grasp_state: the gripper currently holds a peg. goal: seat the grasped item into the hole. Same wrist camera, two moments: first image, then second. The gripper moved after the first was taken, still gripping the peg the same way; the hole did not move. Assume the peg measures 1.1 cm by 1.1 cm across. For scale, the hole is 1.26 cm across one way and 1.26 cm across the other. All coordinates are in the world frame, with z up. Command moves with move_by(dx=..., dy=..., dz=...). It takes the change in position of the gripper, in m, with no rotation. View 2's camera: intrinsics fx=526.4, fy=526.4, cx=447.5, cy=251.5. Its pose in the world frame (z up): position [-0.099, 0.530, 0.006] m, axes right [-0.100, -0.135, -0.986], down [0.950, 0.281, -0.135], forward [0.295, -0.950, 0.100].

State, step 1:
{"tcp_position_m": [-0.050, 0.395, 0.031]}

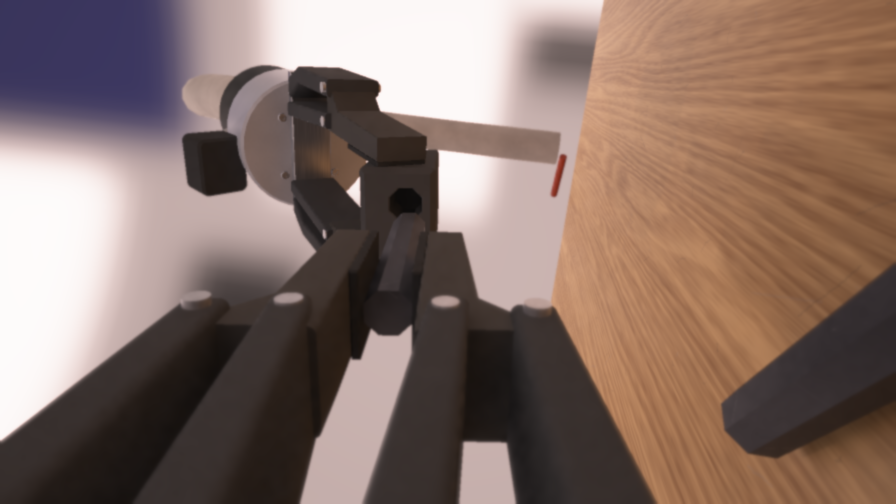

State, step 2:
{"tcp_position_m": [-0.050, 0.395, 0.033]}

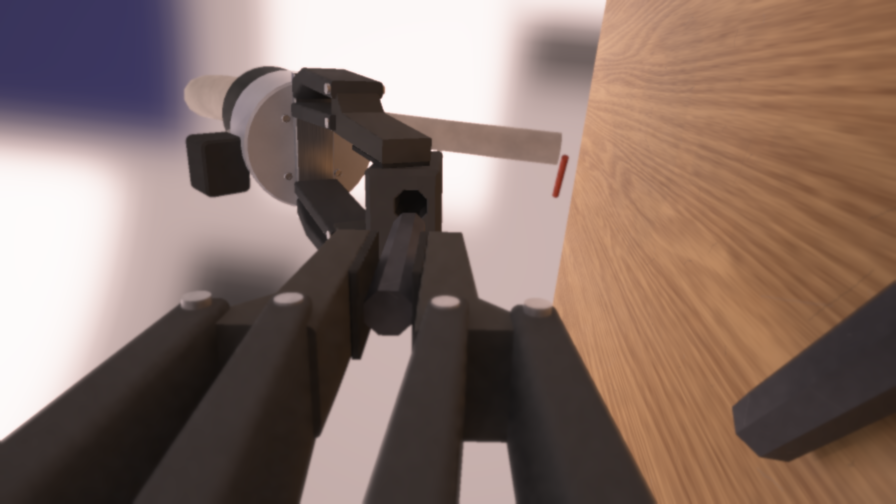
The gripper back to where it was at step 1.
move_by(dx=0.000, dy=0.000, dz=-0.002)
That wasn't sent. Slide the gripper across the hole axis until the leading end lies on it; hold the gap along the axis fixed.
move_by(dx=-0.003, dy=0.000, dz=0.001)
